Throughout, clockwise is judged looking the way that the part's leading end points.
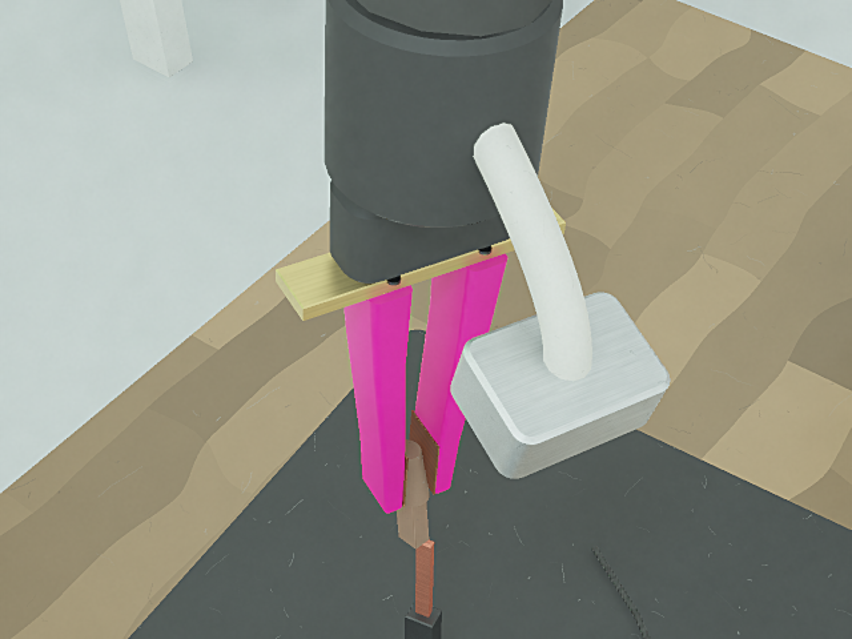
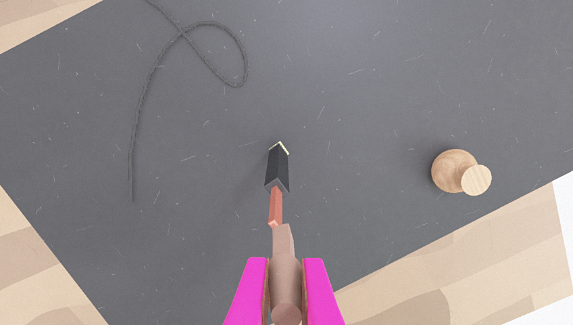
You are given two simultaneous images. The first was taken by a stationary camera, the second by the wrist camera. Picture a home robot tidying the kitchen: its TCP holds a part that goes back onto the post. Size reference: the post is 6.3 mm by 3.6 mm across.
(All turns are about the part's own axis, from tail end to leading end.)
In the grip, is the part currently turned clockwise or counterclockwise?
counterclockwise
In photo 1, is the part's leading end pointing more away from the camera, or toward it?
away
